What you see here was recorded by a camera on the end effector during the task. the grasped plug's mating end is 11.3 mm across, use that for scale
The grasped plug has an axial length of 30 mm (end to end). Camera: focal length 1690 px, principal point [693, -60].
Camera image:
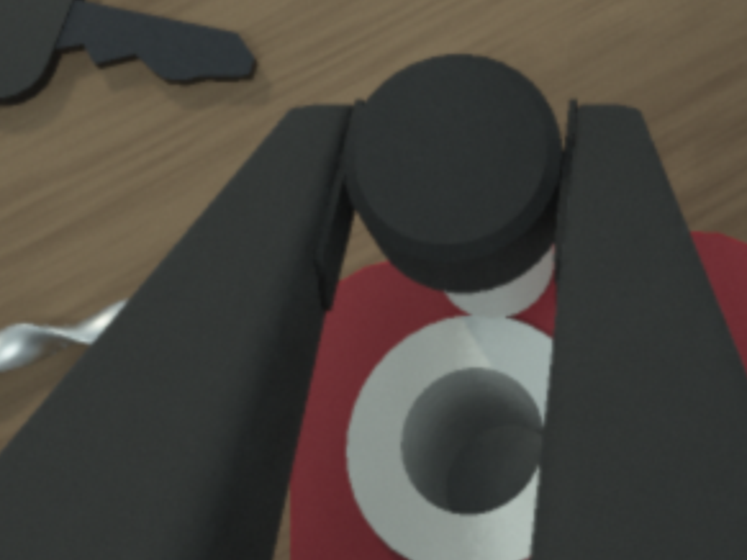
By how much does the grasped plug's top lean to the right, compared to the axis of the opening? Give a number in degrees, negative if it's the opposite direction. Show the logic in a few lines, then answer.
Tip at [495, 259]
30 mm back along its center line: [451, 151]
If it were straight, that would be at [451, 151]
The difference has a component of 0.0 px to the right
At about 13.8 px/mm, that's 0.0 / 13.8 = 0.0 mm
Its top leans asin(0.0 / 30) = 0° that way
Answer: 0
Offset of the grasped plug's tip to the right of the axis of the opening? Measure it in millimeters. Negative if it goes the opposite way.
+1.4
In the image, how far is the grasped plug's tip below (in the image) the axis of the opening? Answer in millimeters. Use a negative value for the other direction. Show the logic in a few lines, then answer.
Tip at [495, 259], opening at [472, 440]
Gap along the axis ≈ 2.0 mm
Pushed straight in, it lands at [497, 265]
Its miss has a component of 174.5 px toward the top of the picture
Scale that way ≈ 11.52 px/mm
Offset = 174.5 / 11.52 = 15.1 mm
Answer: -15.1
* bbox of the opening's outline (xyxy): [401, 367, 543, 514]
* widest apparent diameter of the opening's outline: 150 px
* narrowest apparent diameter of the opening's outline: 140 px
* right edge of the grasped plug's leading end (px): [553, 259]
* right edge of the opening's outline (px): [544, 440]
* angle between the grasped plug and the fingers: 59°
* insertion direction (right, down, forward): [0.00, 0.43, 0.90]
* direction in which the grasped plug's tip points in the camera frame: [0.00, 0.43, 0.90]
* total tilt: 0°
